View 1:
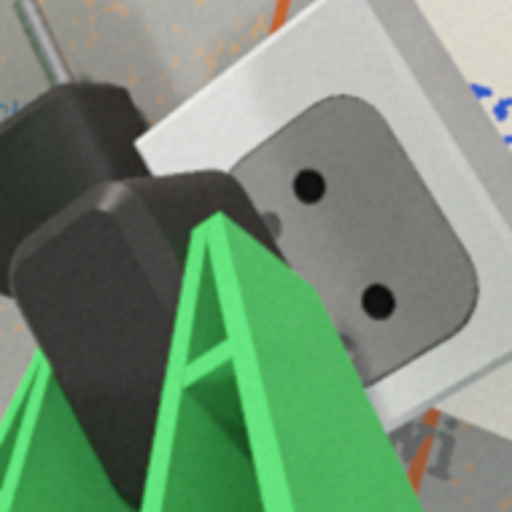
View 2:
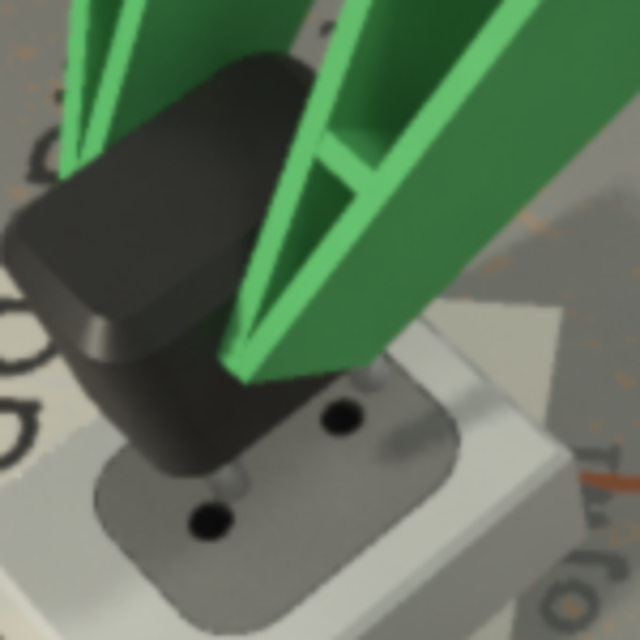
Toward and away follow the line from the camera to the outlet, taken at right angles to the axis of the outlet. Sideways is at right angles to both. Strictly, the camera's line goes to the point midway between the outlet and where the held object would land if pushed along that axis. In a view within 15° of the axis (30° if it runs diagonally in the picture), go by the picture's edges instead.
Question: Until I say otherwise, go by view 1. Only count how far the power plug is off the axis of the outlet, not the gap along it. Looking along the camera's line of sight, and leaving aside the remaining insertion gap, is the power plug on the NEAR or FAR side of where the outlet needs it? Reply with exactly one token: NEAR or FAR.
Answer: FAR
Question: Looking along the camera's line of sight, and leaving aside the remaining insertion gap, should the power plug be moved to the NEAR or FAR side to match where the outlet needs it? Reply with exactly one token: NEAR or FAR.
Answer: NEAR
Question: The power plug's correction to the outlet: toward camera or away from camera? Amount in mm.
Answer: Toward camera, 3.0 mm.
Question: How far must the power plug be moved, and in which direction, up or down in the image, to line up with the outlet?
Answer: 3.9 mm up
